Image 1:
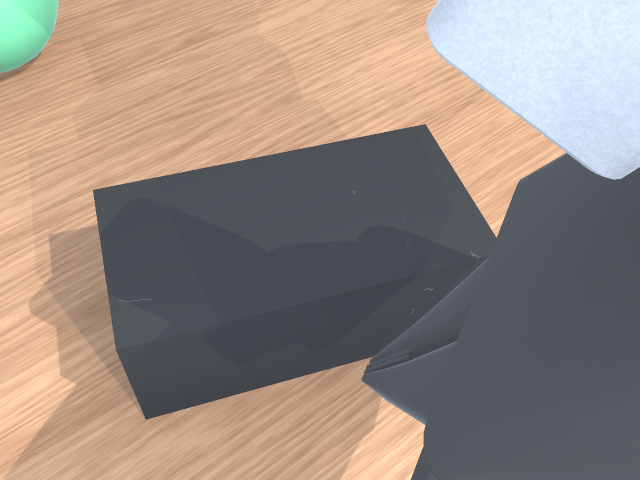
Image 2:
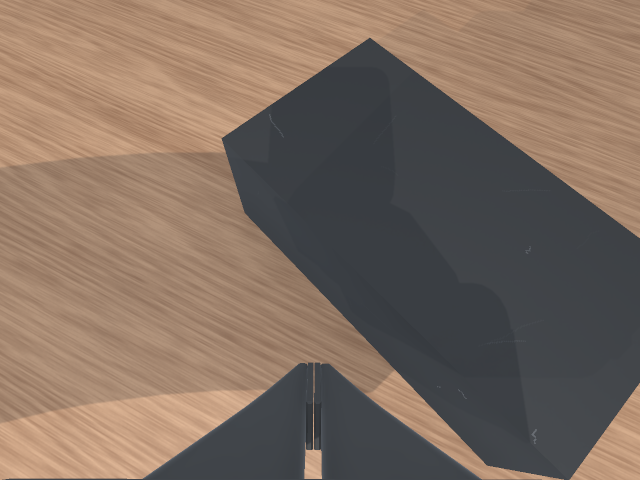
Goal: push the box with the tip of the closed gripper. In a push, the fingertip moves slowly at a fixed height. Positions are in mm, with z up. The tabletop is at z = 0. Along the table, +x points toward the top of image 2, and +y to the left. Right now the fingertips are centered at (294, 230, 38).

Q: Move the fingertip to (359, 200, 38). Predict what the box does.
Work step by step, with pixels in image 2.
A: The push goes from (313, 382) to (408, 168).
In image 2, it goes mostly up.
The center of mass is at (426, 242). Projected to the push's height, it's at (438, 222).
The push's line passes left of the center of mass.
Pushing up, left of the center of mass, turns it clockwise.
Answer: It slides, and turns clockwise by about 30° (seen from above).

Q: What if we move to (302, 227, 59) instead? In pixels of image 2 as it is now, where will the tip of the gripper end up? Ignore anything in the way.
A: (324, 335)

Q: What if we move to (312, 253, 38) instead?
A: (228, 311)
